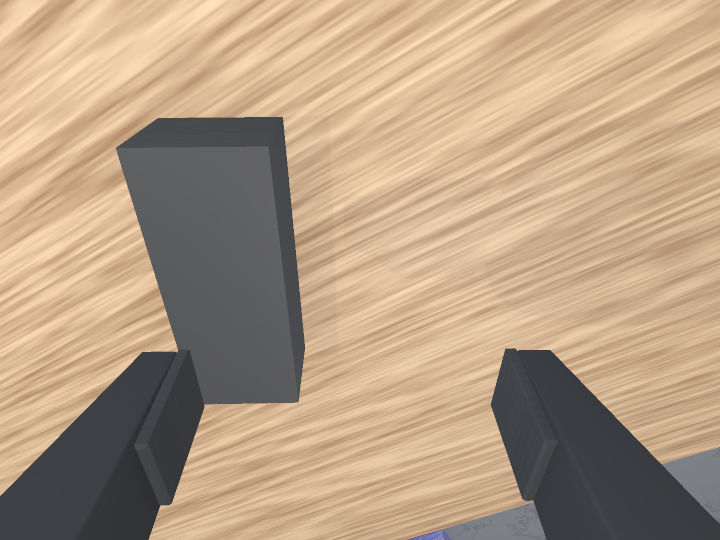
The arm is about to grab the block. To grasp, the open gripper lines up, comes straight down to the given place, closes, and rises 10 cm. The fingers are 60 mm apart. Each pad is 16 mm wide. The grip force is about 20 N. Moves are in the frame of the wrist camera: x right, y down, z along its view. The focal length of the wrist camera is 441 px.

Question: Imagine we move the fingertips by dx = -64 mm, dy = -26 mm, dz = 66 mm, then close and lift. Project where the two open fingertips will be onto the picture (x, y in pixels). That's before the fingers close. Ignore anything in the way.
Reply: (83, 256) and (256, 257)

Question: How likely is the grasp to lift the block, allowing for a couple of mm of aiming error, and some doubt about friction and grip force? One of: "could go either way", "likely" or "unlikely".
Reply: unlikely

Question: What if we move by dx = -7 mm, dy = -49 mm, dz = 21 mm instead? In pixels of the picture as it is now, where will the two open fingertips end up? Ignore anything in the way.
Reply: (202, 160) and (445, 161)

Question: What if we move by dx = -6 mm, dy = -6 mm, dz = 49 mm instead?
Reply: (235, 319) and (428, 319)

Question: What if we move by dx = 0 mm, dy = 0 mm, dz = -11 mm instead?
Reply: (174, 394) and (516, 392)

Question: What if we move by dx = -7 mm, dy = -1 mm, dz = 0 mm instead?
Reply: (163, 374) and (462, 372)

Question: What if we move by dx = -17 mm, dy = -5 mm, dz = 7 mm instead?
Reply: (128, 345) and (407, 344)

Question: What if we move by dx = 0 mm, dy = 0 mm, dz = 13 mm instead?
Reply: (219, 364) and (479, 362)

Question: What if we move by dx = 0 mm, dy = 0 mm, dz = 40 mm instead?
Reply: (248, 344) and (454, 343)
